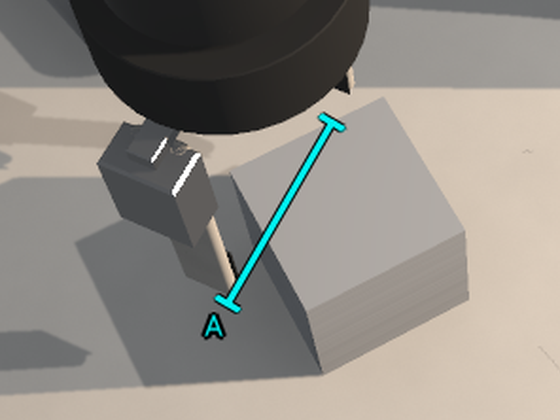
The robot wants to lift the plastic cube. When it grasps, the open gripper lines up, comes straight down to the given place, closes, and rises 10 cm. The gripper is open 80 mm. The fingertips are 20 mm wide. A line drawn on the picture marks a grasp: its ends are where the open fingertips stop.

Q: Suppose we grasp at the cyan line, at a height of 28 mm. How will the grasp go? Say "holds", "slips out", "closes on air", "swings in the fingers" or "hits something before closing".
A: slips out
